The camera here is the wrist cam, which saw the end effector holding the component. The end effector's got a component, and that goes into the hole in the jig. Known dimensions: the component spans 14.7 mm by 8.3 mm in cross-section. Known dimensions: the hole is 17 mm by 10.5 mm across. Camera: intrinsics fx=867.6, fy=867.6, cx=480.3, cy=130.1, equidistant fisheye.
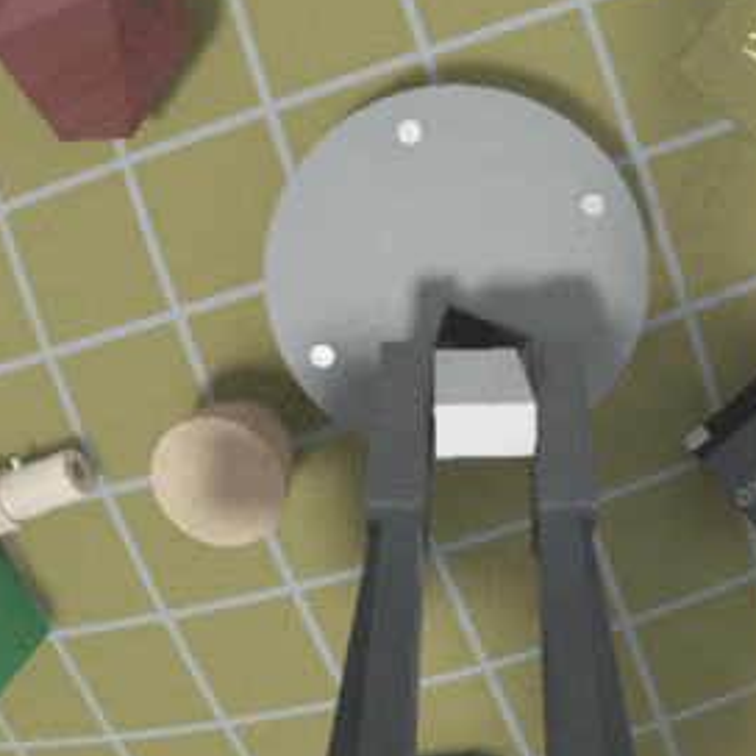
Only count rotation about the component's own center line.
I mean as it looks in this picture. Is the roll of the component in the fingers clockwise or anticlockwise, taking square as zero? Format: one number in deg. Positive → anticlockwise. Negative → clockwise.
0
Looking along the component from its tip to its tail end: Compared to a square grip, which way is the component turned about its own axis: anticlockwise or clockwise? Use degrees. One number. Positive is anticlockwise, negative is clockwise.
0
